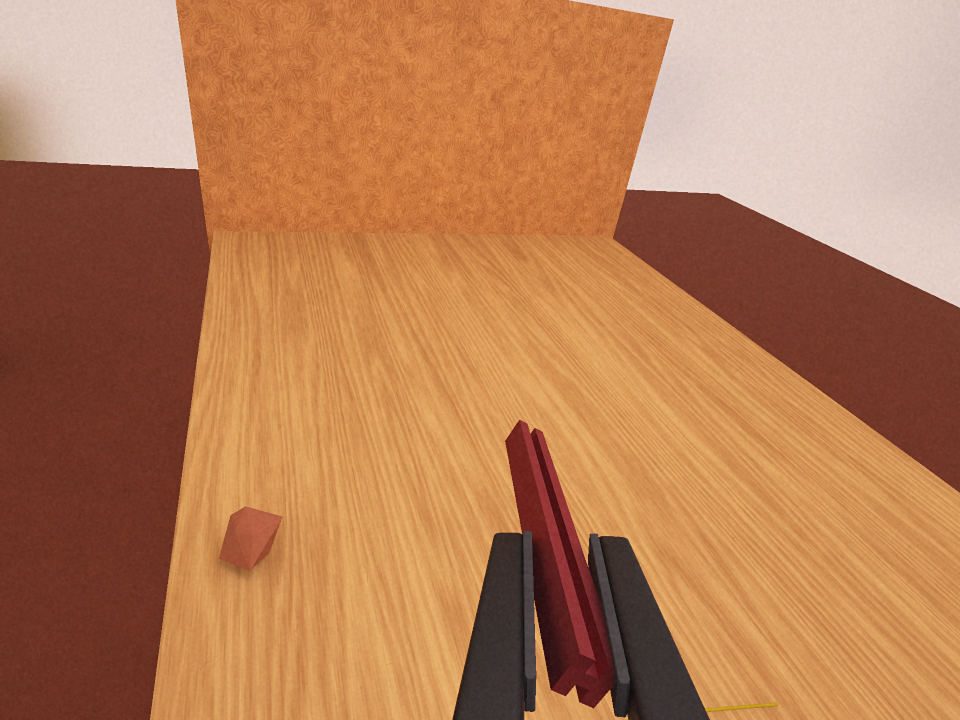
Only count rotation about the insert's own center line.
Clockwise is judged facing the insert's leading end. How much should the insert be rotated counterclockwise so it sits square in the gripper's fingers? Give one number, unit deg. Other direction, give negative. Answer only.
-31.4
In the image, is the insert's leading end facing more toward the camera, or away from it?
away
